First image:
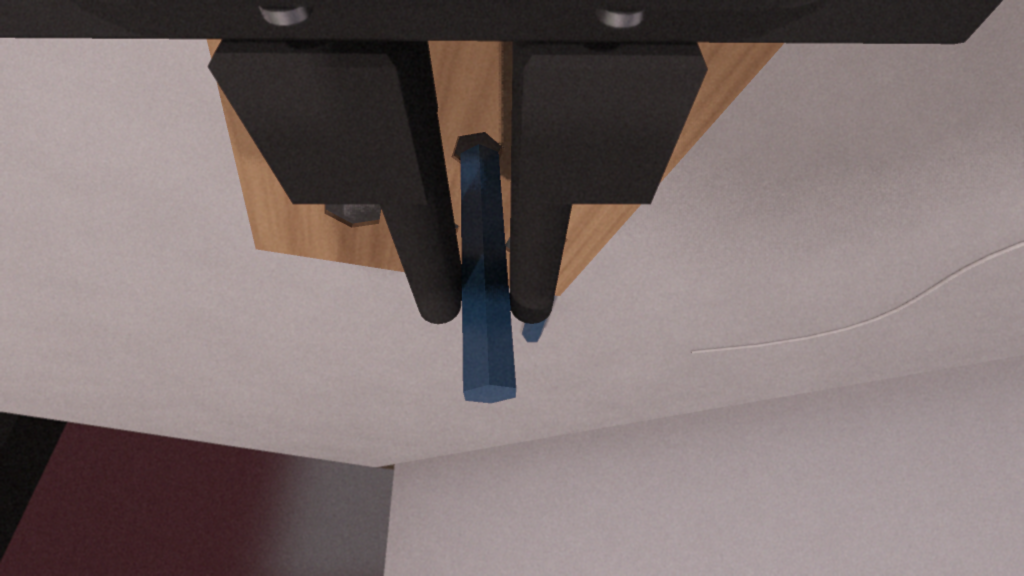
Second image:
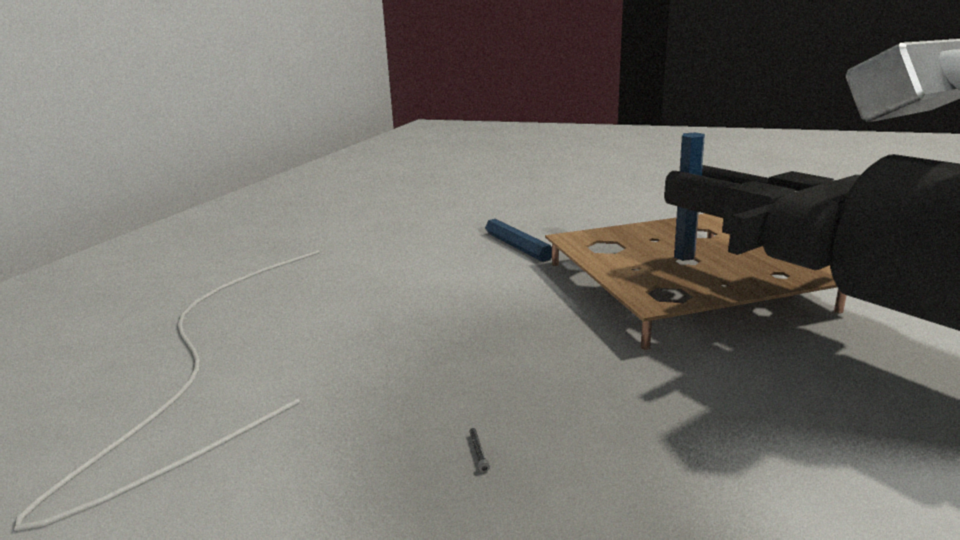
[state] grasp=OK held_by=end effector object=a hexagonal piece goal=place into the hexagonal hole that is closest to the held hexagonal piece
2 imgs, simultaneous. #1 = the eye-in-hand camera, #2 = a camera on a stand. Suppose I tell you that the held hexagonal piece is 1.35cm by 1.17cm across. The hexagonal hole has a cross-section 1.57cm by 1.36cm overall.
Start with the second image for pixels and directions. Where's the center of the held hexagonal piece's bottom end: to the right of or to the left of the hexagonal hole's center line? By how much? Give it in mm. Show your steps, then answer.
Tip at (684, 256), hexagonal hole at (687, 260)
Gap along the axis ≈ 1.9 mm
Pushed straight in, it lands at (684, 259)
Its miss has a component of 3.1 px to the left
Scale that way ≈ 1.71 px/mm
Offset = 3.1 / 1.71 = 1.8 mm
Answer: 1.8 mm left
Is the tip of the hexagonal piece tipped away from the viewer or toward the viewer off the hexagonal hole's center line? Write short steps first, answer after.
If it were straight, the hexagonal piece would be seen about 69° from end-on
It's seen about 67° from end-on
Its back end leans 69 - 67 = 2° toward the viewer, so its tip points away from the viewer
Answer: away
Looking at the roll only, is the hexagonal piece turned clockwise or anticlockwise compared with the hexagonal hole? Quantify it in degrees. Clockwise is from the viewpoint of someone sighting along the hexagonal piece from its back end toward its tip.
19° anticlockwise
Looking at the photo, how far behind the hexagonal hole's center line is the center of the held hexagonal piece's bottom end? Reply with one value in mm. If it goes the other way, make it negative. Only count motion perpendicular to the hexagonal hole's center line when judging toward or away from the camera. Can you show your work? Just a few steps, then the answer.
The second image: tip at (684, 256), hexagonal hole at (687, 260)
The first image: tip at (480, 161), hexagonal hole at (477, 152)
Let g be the gap along the axis, d the offset away from the second image's camera, and s the offset to the right in the second image
s ≈ -1.8 mm
In the second image it looks 2.0 mm out along the axis: 0.93 g + 0.36 d = 2.0
In the first image it looks 0.7 mm across the axis (right is positive): -0.76 d - 0.65 s = 0.7
Solving: g = 1.9 mm, d = 0.6 mm
Answer: 0.6
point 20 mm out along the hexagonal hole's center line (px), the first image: (477, 201)
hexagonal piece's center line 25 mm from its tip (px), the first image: (482, 223)
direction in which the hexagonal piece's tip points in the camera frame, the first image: [-0.07, -0.85, 0.52]
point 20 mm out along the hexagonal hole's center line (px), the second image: (690, 229)
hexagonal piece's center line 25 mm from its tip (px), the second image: (687, 218)
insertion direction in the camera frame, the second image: [0.04, 0.92, 0.38]
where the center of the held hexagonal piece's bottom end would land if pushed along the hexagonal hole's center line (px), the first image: (480, 156)
